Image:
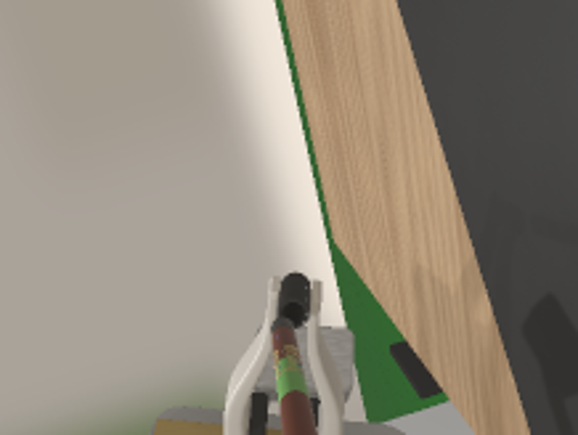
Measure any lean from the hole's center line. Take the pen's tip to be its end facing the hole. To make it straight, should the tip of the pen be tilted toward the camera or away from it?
The tip should be tilted 8° toward the camera.

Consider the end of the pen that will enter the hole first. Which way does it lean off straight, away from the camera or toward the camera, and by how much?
Away from the camera, 8°

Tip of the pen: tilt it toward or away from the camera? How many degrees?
Toward, 8°

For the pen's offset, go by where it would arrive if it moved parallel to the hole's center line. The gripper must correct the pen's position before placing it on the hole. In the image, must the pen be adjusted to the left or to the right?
To the right

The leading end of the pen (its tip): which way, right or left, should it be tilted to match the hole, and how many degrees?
Right, 5°

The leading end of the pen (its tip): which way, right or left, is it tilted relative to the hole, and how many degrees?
Left, 5°

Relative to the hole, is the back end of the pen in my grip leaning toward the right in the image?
Yes
